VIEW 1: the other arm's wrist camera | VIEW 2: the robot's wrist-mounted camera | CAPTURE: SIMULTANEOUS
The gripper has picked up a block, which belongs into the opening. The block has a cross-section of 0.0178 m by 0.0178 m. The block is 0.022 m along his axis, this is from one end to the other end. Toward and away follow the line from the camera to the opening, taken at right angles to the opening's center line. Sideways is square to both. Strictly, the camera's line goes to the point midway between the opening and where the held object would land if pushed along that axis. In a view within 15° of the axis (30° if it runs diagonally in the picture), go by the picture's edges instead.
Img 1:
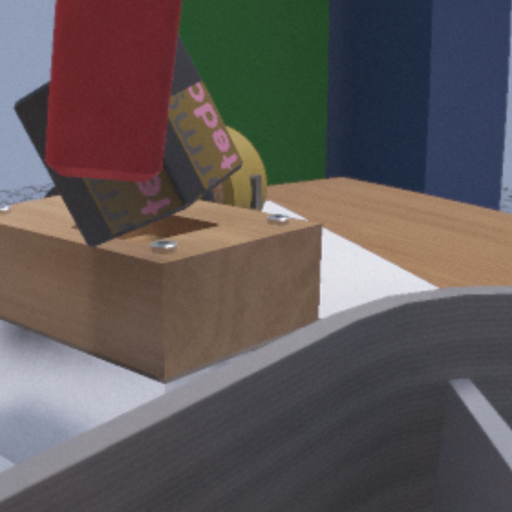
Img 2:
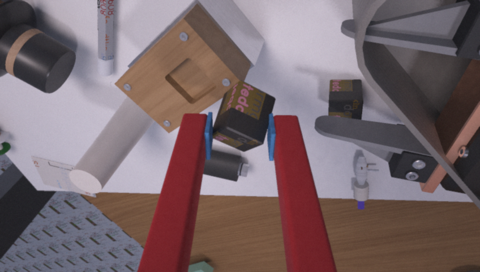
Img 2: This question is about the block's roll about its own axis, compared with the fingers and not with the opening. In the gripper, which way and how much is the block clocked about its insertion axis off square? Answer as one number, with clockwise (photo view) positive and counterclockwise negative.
26°

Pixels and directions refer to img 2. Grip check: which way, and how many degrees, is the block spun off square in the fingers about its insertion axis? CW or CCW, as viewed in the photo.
CW 26°

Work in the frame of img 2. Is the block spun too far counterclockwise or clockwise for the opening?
Counterclockwise

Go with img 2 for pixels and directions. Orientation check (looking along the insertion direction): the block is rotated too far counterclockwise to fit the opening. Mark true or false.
True

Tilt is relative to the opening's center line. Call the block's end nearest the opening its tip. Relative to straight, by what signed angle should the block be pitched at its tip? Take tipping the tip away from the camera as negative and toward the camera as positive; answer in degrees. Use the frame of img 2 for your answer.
-26°

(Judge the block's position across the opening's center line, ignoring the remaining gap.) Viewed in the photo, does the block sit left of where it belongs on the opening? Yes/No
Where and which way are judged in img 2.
No

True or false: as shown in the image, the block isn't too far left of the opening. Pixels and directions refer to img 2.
True

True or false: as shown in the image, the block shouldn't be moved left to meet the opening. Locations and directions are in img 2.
False

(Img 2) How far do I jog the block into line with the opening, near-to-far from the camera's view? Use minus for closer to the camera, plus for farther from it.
+16.0 mm

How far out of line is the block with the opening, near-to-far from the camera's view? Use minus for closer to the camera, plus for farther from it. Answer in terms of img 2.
-16.0 mm

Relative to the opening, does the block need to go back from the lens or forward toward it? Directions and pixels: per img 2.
Back from the lens, 16.0 mm.
